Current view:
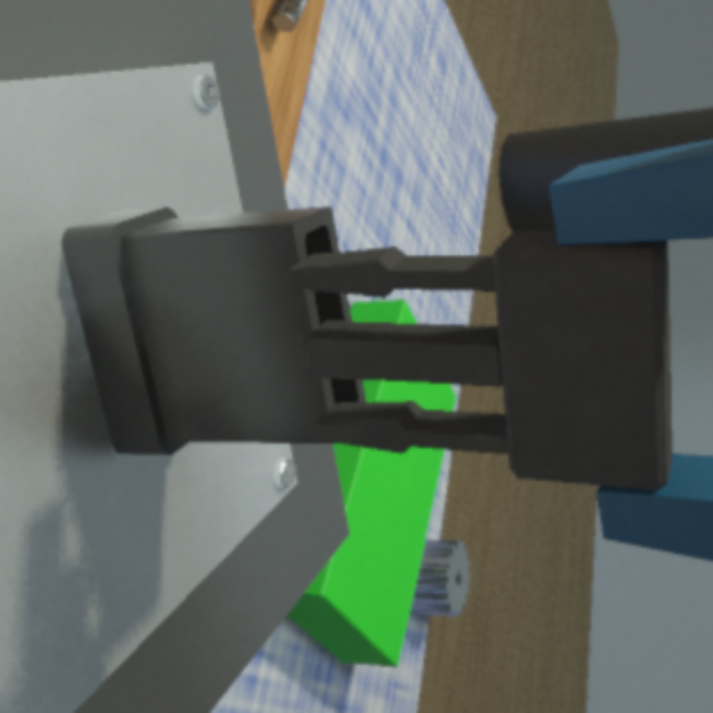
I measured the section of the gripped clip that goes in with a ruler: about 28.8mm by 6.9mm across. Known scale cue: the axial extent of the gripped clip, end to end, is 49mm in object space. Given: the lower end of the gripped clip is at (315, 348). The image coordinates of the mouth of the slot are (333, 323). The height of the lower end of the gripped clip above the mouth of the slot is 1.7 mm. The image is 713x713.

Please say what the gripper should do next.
Swing the gripped clip's back end 3.6° toward the top of the picture, pivoting on its tip. Turn it 2.3° clockwise, as seen from its back end. Shift the gripped clip 3 mm toward the top of the picture and 9 mm to the far side. Then guide it straight in.

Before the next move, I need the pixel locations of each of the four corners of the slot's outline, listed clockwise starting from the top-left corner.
(302, 234), (327, 222), (360, 403), (338, 425)

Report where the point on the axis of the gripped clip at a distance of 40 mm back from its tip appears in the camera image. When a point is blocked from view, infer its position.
(595, 359)

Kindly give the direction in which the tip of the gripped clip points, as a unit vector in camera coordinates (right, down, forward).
[-0.96, -0.01, 0.29]

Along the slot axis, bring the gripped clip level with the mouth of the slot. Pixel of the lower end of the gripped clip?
(304, 348)
